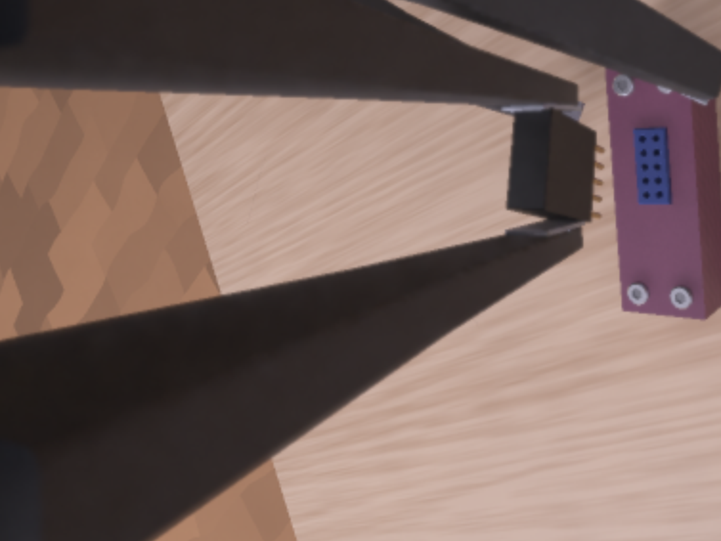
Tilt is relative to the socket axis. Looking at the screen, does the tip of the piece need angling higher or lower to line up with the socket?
Higher

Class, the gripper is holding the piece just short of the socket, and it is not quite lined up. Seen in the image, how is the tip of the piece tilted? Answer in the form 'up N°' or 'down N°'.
down 14.9°

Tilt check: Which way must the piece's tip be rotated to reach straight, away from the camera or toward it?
The tip must be rotated 9.9° toward the camera.

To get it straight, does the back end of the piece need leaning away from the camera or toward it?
Away from the camera

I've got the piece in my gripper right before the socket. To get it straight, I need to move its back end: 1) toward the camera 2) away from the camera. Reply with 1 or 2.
2
